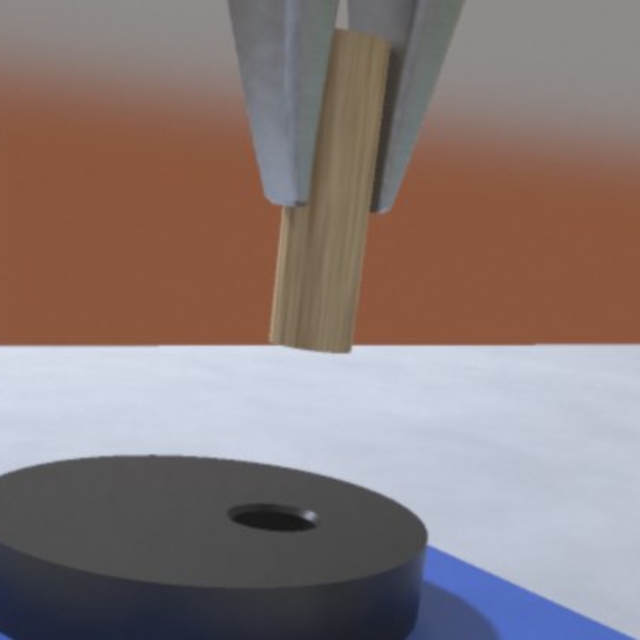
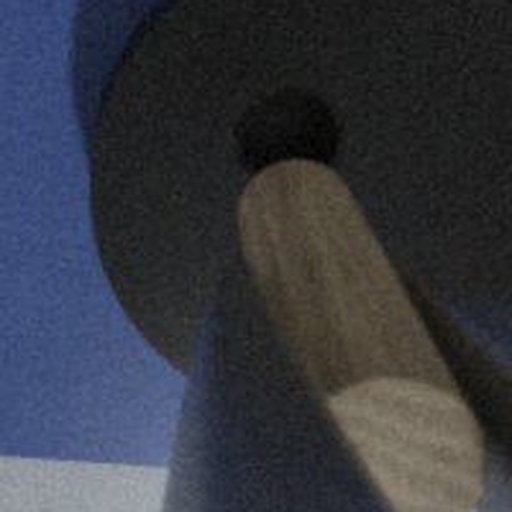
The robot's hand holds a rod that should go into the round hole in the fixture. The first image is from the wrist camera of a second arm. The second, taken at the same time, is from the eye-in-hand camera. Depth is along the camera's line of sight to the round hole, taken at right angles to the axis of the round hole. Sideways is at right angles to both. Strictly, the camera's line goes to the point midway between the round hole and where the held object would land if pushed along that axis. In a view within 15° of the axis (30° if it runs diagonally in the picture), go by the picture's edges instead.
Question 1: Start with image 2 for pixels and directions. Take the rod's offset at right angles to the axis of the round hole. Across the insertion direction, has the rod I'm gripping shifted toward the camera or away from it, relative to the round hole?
It has shifted toward the camera.

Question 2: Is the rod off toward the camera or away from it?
toward

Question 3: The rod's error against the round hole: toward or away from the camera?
Toward

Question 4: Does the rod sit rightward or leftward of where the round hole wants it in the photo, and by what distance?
Leftward, 4 mm

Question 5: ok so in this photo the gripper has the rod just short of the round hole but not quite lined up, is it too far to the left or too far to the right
too far to the left

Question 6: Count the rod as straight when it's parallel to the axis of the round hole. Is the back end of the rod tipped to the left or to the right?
left

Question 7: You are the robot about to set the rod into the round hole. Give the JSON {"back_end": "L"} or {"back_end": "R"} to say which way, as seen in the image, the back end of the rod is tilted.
{"back_end": "L"}

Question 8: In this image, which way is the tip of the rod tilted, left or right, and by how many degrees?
Right, 2 degrees
